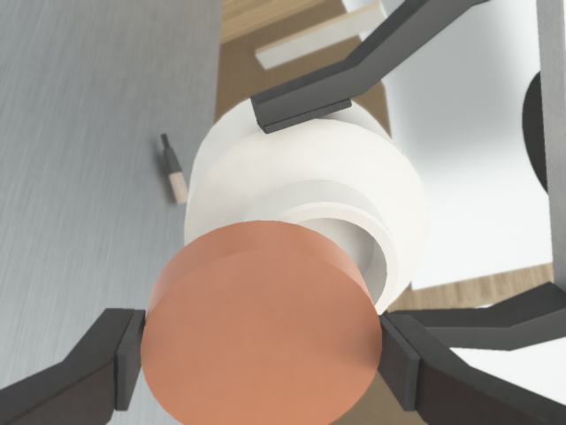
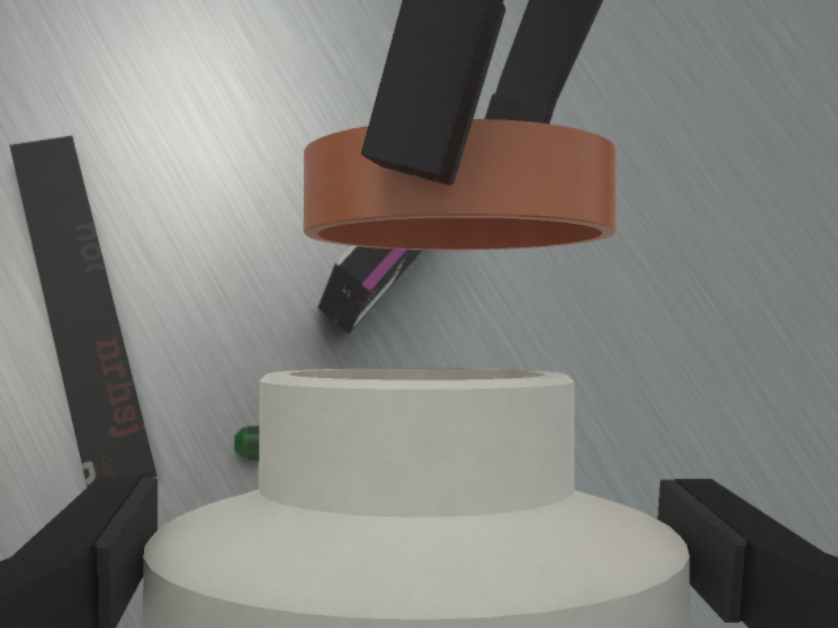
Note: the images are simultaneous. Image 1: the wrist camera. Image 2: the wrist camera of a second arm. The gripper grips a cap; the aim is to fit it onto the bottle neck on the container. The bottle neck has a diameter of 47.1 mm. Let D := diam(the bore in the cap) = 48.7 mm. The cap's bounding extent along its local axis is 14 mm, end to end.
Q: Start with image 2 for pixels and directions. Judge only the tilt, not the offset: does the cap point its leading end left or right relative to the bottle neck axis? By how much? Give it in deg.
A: 0°
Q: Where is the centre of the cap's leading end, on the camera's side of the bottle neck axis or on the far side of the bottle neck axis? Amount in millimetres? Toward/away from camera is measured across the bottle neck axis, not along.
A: 17.5 mm to the far side
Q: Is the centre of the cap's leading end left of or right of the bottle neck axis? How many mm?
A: 6.7 mm right
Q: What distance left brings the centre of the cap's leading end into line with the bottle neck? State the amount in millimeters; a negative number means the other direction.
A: 6.7
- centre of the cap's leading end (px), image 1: [259, 318]
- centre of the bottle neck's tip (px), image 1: [320, 279]
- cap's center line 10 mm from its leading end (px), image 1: [262, 344]
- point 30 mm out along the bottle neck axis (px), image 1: [338, 346]
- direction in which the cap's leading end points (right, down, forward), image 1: [-0.10, -0.43, 0.90]
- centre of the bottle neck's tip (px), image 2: [416, 373]
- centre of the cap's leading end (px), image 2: [458, 236]
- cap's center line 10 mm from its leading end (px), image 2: [458, 178]
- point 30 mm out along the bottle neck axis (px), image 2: [417, 177]
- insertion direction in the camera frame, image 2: [0.00, 1.00, -0.02]
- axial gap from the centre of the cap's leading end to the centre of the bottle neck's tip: 23.0 mm
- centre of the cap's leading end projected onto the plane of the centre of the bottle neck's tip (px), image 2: [458, 369]
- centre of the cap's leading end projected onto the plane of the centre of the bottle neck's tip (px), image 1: [255, 269]
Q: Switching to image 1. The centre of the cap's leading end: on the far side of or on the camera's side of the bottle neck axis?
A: camera's side
